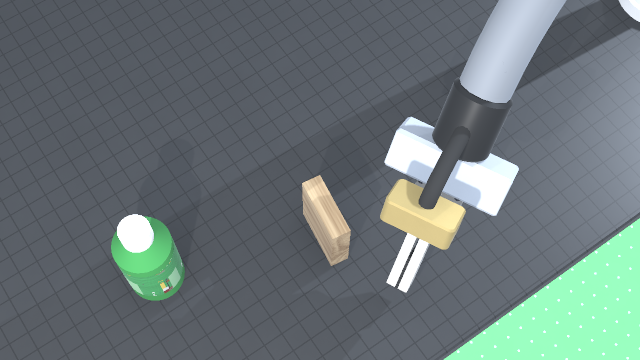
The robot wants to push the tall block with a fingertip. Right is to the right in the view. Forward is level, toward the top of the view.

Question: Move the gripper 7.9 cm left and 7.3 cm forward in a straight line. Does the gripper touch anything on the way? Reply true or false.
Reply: true
